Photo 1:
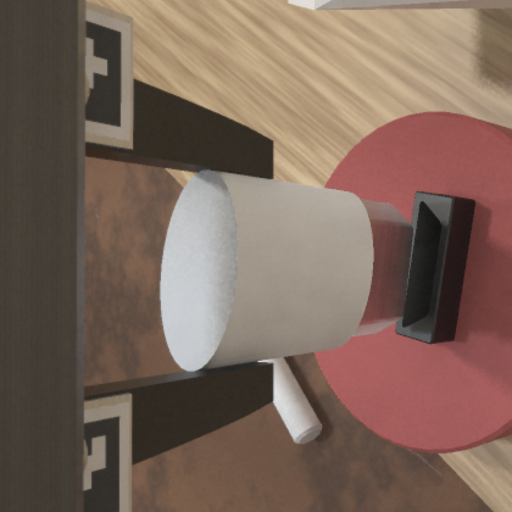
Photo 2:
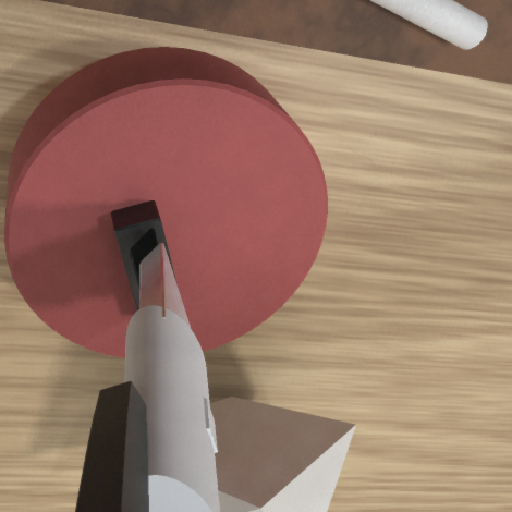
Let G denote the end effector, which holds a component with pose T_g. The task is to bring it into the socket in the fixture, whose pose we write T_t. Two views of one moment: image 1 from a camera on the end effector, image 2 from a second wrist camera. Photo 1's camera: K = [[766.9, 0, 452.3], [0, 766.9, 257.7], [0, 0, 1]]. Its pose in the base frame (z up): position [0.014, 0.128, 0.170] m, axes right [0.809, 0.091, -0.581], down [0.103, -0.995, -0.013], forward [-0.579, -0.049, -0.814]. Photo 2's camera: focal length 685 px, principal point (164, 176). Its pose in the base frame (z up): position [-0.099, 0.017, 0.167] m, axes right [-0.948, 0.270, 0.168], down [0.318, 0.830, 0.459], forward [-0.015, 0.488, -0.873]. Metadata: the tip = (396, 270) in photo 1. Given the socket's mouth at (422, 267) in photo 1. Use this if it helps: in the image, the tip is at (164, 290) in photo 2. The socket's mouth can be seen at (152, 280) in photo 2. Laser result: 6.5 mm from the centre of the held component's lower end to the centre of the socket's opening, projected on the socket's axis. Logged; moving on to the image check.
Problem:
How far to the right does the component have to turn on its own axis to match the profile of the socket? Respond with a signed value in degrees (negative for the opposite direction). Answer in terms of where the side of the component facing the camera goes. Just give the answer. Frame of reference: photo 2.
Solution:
2.9
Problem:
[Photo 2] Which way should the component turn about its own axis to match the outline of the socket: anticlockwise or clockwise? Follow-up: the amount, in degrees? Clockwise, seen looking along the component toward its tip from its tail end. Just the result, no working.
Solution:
clockwise, 2.9°
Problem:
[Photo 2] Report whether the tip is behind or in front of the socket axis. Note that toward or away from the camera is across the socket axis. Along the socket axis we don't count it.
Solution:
in front
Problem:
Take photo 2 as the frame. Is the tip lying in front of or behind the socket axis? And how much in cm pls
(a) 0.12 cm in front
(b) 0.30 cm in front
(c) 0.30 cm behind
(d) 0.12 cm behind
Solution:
a
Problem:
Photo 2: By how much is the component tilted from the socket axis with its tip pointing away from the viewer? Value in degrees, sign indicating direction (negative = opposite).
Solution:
-1.6
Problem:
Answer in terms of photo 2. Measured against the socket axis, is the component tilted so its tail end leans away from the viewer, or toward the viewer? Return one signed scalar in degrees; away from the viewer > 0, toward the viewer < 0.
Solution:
1.6
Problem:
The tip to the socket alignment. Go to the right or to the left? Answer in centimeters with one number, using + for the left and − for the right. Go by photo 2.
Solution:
0.22
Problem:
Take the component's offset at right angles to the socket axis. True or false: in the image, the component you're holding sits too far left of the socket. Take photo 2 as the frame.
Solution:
False
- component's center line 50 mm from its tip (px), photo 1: (237, 270)
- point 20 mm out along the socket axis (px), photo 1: (362, 266)
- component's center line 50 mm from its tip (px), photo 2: (171, 486)
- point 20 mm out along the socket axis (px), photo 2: (166, 335)
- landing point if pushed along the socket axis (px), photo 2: (160, 274)
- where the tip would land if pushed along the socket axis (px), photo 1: (414, 270)
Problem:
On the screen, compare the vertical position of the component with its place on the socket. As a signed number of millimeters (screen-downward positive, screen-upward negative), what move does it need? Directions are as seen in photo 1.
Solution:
-0.8 mm
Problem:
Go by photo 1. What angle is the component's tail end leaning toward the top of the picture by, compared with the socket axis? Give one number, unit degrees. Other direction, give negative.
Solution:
-0.1
